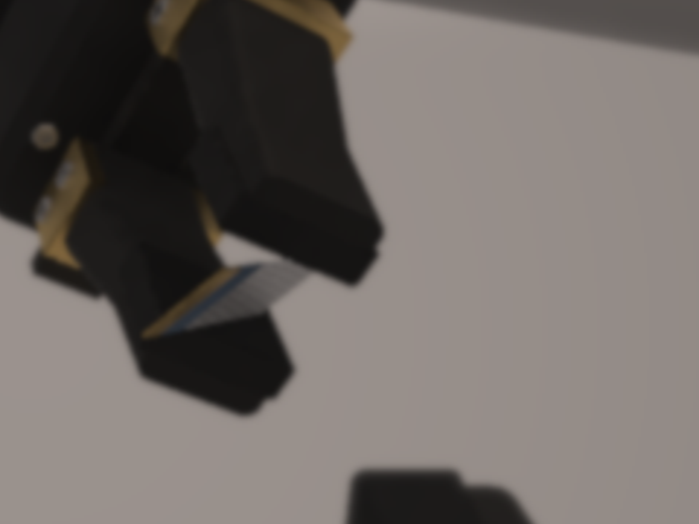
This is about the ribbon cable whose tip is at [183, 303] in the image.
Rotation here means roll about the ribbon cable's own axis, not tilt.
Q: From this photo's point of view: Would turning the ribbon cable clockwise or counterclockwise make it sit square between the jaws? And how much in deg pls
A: 17° counterclockwise

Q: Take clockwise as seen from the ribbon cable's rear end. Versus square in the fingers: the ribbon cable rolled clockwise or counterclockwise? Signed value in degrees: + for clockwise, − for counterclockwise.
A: -17
